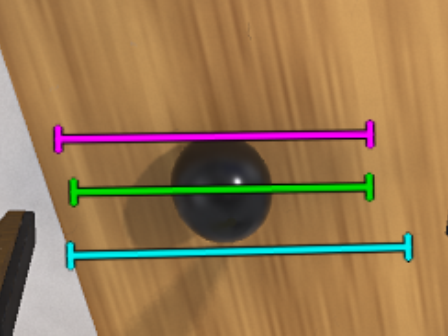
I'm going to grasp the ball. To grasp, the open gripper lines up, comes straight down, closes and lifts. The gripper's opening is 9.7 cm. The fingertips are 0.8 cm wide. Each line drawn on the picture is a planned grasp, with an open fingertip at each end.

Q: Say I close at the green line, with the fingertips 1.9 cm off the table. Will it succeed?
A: Yes.
